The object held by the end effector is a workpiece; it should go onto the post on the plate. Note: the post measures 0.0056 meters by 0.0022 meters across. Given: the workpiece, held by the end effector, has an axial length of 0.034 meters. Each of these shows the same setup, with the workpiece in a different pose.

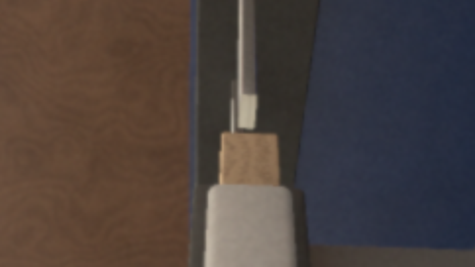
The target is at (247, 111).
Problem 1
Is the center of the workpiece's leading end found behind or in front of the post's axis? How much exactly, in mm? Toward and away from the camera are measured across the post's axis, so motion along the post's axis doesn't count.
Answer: 0.0 mm
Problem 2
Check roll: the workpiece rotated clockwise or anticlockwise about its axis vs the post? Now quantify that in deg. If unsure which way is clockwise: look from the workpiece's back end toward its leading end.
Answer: 0°
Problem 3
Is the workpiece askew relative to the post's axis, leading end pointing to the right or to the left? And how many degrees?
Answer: 0°
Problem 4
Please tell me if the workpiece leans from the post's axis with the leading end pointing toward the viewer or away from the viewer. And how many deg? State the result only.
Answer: 0°
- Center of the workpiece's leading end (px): (247, 164)
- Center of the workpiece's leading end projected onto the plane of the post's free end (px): (247, 111)
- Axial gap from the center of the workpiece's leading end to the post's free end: 11.1 mm

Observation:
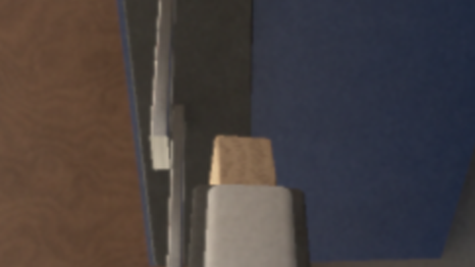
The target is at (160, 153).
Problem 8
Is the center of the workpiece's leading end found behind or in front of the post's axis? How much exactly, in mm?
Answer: In front, 1.1 mm
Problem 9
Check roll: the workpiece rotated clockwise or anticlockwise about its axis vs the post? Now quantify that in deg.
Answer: Clockwise, 7°
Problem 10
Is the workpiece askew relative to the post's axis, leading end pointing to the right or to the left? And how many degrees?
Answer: Left, 1°
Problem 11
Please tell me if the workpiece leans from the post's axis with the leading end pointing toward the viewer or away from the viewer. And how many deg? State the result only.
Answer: Away, 2°
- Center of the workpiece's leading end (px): (238, 168)
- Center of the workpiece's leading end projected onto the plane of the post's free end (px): (237, 147)
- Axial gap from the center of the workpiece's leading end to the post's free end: 4.3 mm

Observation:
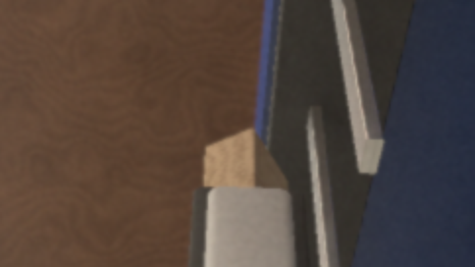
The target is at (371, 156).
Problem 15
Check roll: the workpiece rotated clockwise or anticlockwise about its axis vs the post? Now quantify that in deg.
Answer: Anticlockwise, 30°
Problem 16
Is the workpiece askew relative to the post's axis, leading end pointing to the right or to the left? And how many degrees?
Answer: 0°
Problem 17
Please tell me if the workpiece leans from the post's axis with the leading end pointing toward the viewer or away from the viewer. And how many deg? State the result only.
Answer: 0°
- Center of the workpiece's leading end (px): (247, 164)
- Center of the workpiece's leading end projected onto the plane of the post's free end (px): (247, 161)
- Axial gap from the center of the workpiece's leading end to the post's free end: 0.6 mm

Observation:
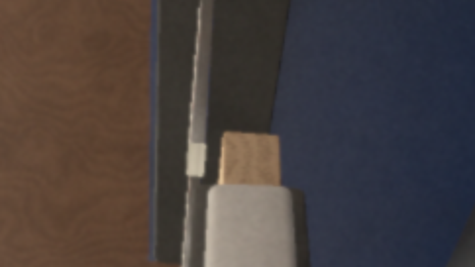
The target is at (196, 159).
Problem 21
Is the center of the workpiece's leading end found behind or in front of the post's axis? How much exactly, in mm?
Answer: In front, 1.0 mm
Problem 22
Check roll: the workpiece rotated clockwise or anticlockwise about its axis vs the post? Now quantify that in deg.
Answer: 0°
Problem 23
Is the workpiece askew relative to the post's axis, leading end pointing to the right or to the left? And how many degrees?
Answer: 0°
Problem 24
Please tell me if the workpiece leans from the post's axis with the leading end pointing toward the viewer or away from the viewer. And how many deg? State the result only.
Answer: Away, 1°
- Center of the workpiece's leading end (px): (247, 164)
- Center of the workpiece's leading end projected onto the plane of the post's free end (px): (247, 156)
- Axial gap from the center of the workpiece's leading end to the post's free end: 1.6 mm

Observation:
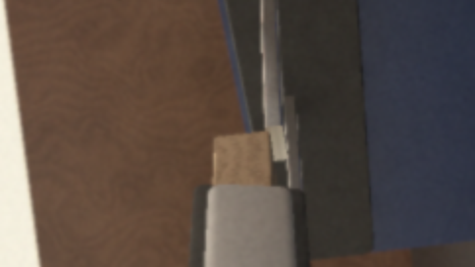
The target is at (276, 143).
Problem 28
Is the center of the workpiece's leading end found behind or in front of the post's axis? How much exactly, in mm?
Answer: Behind, 1.5 mm
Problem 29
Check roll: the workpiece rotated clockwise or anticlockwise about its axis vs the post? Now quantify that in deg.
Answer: Clockwise, 2°
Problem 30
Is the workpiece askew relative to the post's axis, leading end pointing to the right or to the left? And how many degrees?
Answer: 0°
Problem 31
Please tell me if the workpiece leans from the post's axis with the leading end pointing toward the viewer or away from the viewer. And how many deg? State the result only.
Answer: 0°
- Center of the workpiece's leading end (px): (247, 164)
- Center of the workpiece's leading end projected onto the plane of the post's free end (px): (247, 153)
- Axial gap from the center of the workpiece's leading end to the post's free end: 2.1 mm

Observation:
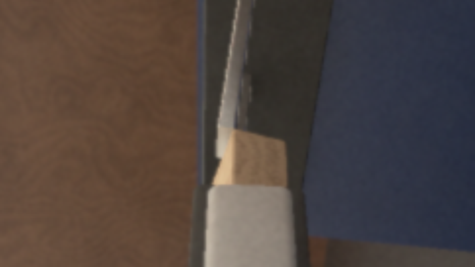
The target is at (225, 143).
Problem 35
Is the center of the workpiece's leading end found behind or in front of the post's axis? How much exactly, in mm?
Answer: In front, 0.7 mm
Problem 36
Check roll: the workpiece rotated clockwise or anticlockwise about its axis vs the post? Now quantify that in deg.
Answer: Clockwise, 14°
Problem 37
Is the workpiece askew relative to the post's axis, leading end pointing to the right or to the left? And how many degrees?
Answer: Left, 5°
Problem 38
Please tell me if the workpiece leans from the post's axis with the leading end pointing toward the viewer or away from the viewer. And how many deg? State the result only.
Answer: Away, 5°
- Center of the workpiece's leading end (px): (247, 164)
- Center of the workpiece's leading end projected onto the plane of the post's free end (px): (250, 142)
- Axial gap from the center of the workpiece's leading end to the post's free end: 4.1 mm

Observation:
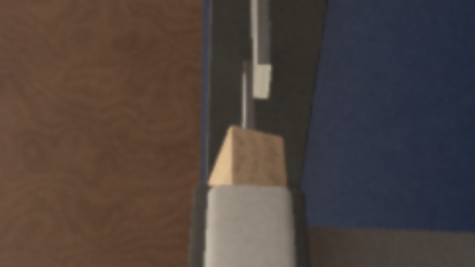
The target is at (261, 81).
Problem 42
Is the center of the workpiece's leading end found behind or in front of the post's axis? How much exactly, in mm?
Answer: In front, 0.1 mm
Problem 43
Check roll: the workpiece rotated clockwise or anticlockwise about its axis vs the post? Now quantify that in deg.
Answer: Clockwise, 15°
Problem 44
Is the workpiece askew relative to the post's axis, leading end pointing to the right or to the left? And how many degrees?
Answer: Left, 1°
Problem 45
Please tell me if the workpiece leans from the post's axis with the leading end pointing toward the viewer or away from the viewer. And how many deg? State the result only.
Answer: Toward, 2°
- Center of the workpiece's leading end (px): (245, 160)
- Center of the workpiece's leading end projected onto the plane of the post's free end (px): (245, 80)
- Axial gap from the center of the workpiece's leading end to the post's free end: 17.7 mm

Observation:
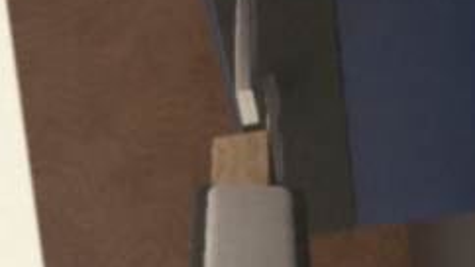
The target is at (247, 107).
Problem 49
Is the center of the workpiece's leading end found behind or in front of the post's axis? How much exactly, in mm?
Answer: 0.0 mm
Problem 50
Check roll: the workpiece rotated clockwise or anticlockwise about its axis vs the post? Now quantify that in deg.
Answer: 0°
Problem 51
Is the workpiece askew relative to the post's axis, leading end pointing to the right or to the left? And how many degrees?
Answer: 0°
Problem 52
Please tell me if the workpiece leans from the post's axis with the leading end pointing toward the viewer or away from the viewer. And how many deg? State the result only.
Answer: 0°
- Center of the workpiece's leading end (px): (247, 164)
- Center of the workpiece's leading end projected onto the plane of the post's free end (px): (247, 107)
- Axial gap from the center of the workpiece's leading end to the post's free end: 12.2 mm
